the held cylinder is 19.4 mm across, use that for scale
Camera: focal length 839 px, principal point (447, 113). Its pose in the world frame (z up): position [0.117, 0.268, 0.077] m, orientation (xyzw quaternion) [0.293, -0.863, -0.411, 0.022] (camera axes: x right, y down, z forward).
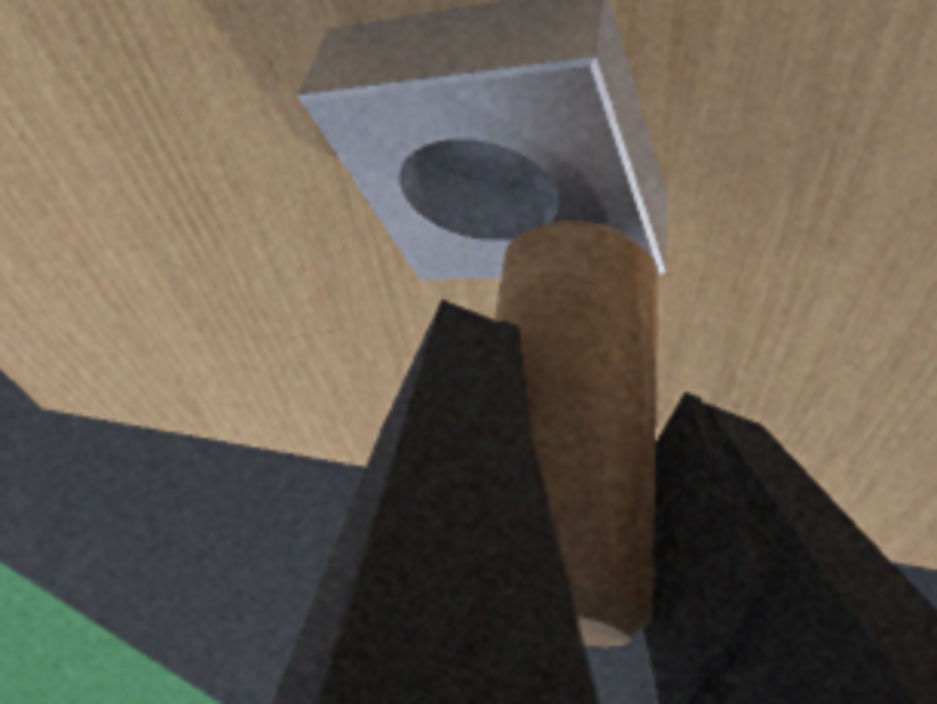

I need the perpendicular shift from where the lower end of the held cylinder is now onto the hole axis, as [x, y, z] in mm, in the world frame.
[14.6, 3.2, 0.0]

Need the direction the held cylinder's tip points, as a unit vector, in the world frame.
[0.05, -0.02, -1.00]

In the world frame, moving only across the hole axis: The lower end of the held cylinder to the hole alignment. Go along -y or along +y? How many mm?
+y, 3 mm

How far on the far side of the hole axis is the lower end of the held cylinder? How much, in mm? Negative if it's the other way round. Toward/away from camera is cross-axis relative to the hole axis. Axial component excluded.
5

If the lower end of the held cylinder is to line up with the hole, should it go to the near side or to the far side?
near side

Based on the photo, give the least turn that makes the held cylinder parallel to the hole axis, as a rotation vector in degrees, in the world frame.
[1, 3, 0]

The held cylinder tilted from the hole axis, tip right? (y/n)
no

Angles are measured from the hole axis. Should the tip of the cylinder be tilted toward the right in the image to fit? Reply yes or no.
yes

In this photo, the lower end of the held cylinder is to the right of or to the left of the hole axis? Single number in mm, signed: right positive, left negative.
14

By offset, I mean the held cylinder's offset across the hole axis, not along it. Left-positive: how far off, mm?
-14 mm

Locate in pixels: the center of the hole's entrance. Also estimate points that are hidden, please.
(477, 193)

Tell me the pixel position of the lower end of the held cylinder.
(581, 254)

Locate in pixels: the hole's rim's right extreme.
(558, 207)

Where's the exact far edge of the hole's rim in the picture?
(473, 238)

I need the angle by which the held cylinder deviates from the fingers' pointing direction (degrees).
35 degrees

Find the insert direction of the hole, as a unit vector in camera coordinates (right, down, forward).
[0.20, -0.72, 0.66]

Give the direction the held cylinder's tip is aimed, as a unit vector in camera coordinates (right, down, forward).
[0.18, -0.75, 0.63]

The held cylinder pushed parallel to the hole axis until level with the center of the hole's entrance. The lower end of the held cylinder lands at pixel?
(583, 234)
